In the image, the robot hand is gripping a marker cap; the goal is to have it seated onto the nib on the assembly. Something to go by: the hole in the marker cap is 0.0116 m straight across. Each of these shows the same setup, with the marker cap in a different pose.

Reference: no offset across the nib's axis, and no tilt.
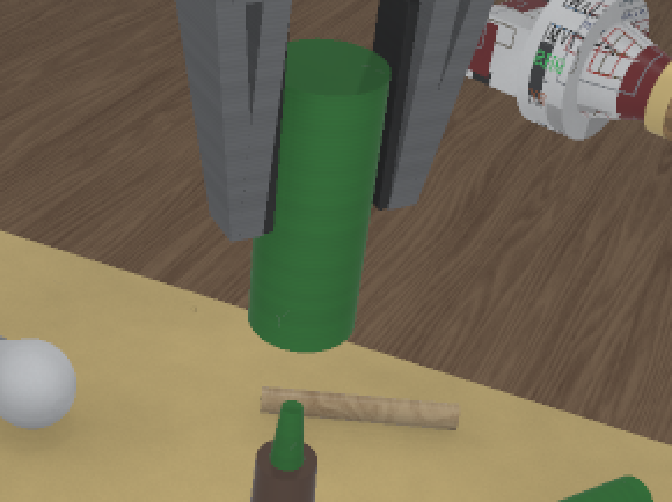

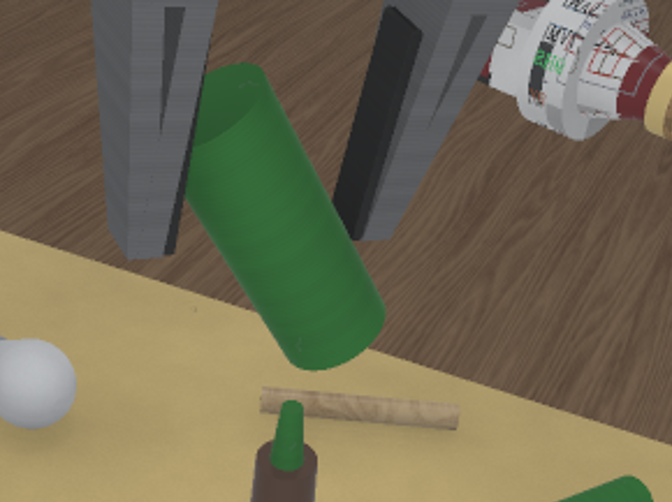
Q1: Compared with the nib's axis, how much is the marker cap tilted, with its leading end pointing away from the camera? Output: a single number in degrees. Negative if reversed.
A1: 7
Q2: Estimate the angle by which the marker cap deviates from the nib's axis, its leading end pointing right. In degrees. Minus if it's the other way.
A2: 29
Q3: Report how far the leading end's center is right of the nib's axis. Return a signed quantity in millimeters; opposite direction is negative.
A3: 4.5
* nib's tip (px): (292, 406)

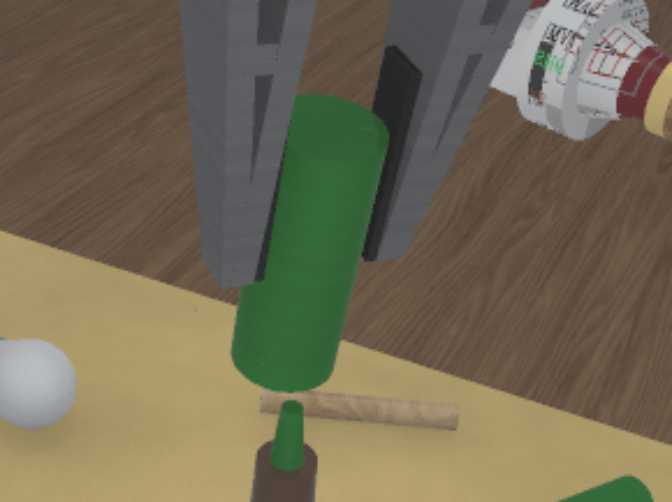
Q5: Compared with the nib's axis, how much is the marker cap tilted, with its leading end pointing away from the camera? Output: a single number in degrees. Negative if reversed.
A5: 2
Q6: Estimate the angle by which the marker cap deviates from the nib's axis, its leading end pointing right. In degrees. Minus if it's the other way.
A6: -5
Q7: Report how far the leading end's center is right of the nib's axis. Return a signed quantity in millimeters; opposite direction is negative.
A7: -2.0
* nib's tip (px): (292, 406)

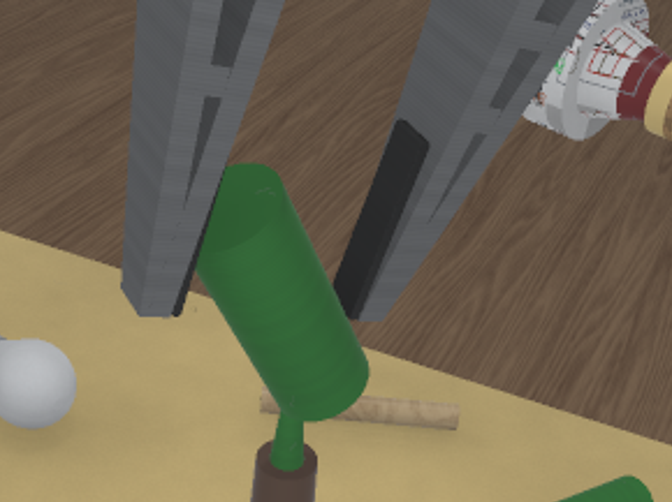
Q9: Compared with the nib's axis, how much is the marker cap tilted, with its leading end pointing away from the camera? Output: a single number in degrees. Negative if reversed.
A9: 14
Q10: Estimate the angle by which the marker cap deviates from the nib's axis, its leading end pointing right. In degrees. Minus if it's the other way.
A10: 24
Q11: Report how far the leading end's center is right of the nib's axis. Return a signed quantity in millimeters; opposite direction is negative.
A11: 3.8
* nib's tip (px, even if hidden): (292, 406)

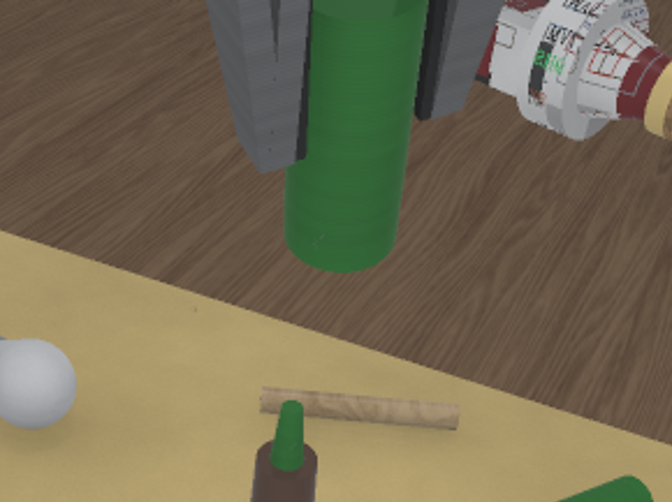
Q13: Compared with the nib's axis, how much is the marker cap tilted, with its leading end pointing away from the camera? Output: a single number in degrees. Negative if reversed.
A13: 13
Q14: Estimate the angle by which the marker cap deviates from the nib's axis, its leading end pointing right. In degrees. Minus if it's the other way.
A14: 2
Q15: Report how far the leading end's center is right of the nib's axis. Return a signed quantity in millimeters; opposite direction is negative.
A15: 3.6
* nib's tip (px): (292, 406)

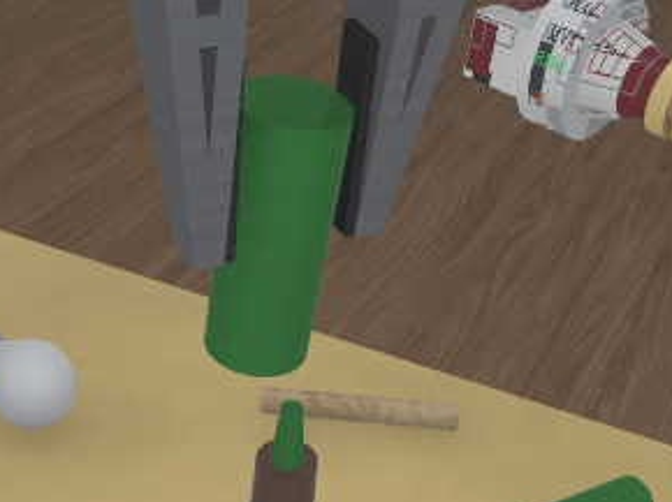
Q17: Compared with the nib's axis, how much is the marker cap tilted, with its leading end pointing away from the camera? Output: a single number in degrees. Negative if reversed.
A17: -3
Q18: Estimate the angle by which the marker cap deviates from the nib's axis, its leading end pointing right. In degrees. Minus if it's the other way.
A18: -4
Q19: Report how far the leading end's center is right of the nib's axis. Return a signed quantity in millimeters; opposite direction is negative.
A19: -5.8
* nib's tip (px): (292, 406)

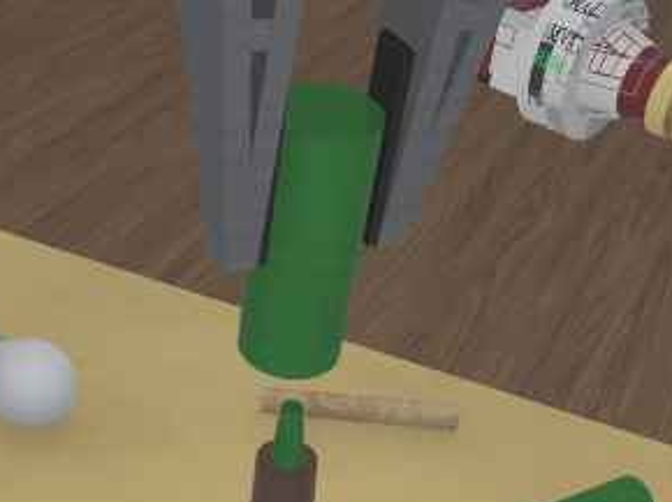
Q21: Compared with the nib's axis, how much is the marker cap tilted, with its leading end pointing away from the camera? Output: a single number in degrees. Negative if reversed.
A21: 0
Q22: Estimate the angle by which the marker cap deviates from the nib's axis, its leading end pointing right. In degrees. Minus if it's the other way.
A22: -3
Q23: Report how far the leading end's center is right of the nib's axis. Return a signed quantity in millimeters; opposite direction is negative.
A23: -1.3
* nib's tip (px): (292, 406)

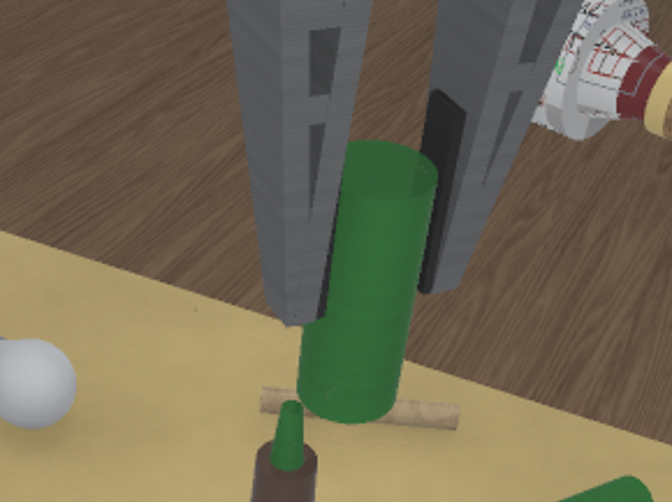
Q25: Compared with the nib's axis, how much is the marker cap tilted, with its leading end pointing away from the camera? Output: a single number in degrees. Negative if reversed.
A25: 0
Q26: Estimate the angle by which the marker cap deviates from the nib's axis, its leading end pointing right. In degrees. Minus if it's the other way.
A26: 0
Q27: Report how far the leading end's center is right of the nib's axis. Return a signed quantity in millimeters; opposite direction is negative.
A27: 7.3
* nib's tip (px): (292, 406)
